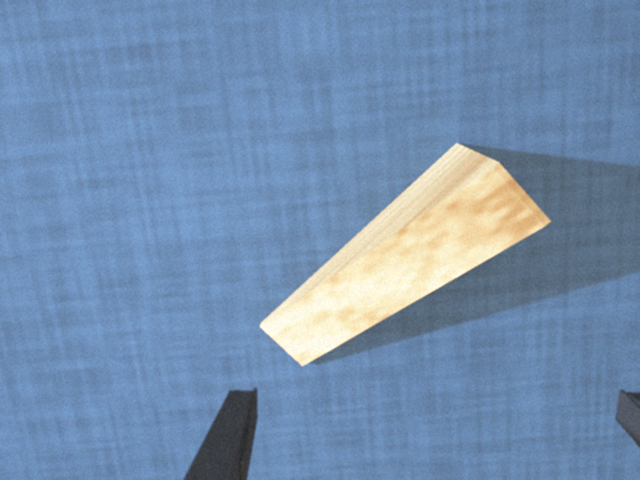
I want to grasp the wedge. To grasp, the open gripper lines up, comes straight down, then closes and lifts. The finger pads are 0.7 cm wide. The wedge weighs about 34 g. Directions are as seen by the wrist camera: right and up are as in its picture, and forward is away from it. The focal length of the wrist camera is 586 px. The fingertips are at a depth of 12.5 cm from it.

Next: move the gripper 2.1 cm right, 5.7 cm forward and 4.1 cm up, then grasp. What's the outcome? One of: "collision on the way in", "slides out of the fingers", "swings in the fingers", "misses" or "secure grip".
secure grip
